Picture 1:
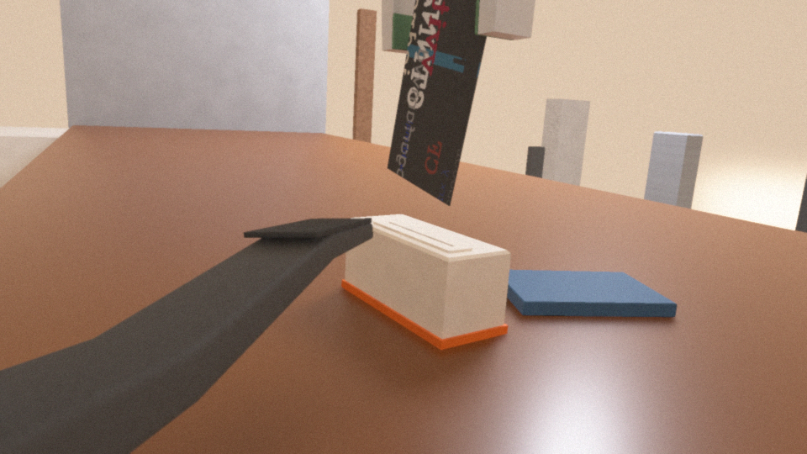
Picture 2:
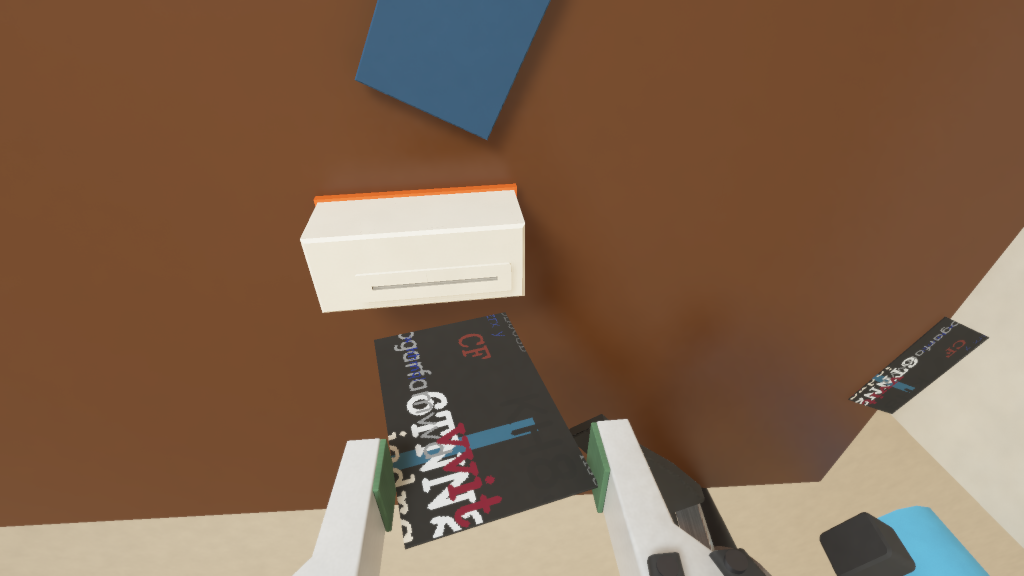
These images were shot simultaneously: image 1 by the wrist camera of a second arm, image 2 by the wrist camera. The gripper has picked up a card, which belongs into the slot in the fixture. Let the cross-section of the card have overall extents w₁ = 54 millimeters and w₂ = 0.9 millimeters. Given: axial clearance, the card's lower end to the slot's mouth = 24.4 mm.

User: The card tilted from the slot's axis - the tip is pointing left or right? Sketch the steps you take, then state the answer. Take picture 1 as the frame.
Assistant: Tip at (416, 185)
50 mm back along its center line: (436, 81)
If it were straight, that would be at (422, 79)
The difference has a component of 13.4 px right
At about 2.18 px/mm, that's 13.4 / 2.18 = 6.1 mm
Its rear end leans asin(6.1 / 50) = 7° that way, so its tip points left
Answer: Left
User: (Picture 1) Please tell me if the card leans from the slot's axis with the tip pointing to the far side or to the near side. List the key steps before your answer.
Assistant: If it were straight, the card would be seen about 82° from end-on
It's seen about 74° from end-on
Its rear end leans 82 - 74 = 8° to the near side, so its tip points to the far side
Answer: Far side
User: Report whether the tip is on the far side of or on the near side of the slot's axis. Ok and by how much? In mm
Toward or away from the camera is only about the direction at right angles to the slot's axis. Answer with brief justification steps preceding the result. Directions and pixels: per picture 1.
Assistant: Picture 1: tip at (416, 185), slot at (418, 233)
Picture 2: tip at (441, 326), slot at (435, 283)
Let g be the gap along the axis, d the offset away from picture 1's camera, and s the offset to the right in picture 1
s ≈ -2.7 mm
In picture 1 it looks 22.8 mm out along the axis: 0.98 g + 0.22 d = 22.8
In picture 2 it looks 2.5 mm across the axis (right is positive): -0.87 d + 0.49 s = 2.5
Solving: g = 24.3 mm, d = -4.4 mm
Answer: Near side, 4.4 mm
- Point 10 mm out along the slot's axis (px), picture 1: (420, 213)
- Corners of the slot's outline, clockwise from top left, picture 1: (388, 222), (391, 222), (454, 245), (451, 246)
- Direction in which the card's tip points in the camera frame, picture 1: [-0.17, 0.92, 0.35]
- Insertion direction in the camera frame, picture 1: [-0.06, 0.98, 0.21]
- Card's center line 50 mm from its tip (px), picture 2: (472, 416)
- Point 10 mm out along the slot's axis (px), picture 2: (435, 296)
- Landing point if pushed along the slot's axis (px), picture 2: (441, 292)
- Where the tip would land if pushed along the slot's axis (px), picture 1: (413, 234)
